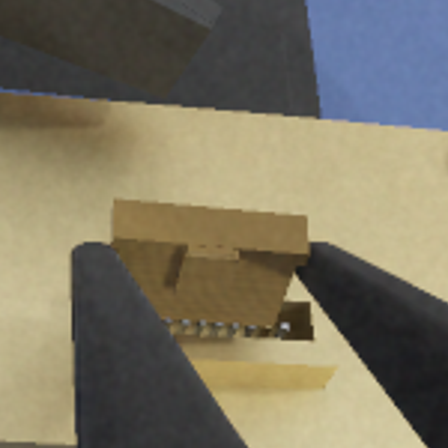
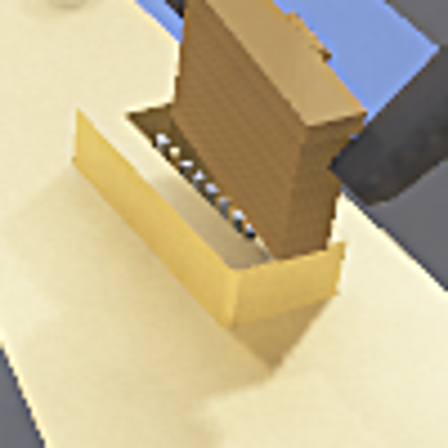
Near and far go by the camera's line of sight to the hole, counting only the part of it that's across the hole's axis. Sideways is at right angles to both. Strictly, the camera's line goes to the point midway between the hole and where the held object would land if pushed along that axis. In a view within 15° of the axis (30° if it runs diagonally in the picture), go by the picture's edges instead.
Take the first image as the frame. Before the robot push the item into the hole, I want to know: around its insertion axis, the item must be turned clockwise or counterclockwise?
Counterclockwise

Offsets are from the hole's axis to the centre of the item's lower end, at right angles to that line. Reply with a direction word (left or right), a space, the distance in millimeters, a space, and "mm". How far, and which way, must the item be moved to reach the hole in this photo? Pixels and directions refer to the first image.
right 4.8 mm

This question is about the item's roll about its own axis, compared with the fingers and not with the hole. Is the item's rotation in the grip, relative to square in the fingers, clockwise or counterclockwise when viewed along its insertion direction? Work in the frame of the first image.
Clockwise

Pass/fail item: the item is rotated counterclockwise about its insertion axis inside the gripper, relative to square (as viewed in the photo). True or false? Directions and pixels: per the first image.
False

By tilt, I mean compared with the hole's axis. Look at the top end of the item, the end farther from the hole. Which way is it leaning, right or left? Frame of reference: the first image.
Left

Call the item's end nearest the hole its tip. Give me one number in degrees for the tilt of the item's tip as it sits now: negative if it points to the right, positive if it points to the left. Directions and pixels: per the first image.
-5.7°

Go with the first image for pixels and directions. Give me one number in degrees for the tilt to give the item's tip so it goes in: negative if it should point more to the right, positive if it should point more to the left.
+5.7°
